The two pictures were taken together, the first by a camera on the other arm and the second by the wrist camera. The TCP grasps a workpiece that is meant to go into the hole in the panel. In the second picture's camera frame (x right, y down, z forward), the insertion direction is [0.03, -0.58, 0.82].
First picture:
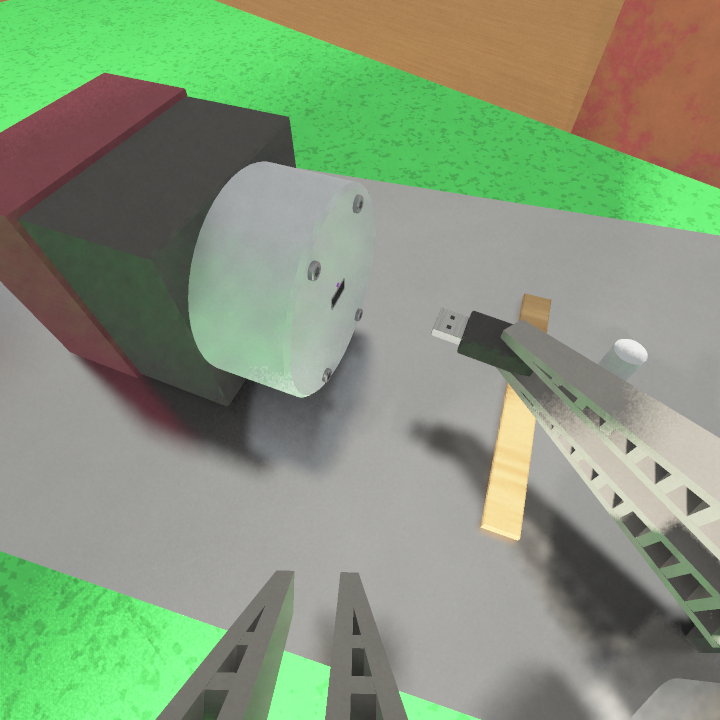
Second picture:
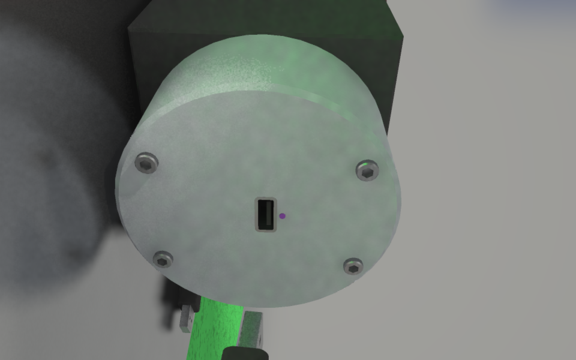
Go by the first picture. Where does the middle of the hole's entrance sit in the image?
(338, 293)

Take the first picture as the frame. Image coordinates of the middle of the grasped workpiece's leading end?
(435, 320)

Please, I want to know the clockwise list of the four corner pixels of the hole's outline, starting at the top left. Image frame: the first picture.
(343, 279), (344, 288), (332, 308), (331, 300)

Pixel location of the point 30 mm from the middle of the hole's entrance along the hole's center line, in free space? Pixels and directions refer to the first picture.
(405, 313)

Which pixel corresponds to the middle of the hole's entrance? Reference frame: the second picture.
(265, 215)

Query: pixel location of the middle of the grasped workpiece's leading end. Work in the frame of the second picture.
(254, 326)

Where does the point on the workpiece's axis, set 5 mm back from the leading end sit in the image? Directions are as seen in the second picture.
(251, 343)

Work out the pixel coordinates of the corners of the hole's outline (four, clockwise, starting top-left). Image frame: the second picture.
(257, 199), (273, 199), (273, 230), (258, 229)

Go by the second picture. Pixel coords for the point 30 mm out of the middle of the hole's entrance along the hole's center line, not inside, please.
(259, 286)

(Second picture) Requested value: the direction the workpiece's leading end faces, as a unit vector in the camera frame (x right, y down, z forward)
[0.10, -0.56, 0.82]

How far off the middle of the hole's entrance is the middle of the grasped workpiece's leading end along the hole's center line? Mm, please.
42.4 mm

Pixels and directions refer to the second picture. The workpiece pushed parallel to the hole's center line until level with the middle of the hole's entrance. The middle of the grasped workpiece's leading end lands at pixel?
(264, 217)

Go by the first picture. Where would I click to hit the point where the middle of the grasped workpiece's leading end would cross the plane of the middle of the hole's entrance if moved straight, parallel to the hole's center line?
(339, 292)

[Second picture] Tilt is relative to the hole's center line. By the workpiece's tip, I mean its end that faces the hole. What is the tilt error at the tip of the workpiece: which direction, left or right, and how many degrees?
Right, 4°

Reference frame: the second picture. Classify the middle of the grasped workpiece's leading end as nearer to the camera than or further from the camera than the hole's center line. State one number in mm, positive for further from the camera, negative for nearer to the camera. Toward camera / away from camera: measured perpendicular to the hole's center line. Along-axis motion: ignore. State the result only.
1.2

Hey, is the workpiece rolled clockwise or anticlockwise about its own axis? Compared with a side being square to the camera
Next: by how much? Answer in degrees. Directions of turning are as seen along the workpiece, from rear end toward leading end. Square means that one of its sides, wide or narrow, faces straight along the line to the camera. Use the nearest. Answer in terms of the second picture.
7° anticlockwise

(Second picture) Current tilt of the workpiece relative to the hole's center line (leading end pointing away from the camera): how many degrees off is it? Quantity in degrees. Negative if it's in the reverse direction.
1

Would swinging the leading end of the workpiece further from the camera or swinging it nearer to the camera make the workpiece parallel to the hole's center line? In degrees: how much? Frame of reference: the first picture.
2° further

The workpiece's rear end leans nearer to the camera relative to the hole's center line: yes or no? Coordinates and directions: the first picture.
no
